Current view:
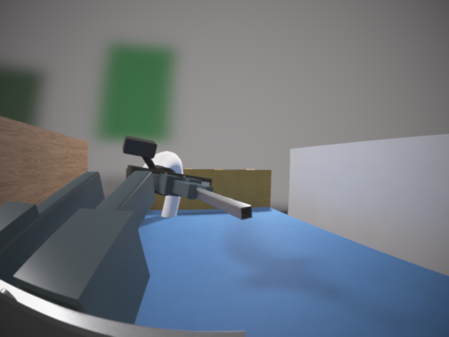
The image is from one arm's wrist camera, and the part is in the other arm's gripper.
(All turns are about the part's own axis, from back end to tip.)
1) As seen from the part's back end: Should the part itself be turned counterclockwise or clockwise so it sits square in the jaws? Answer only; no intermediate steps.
Counterclockwise
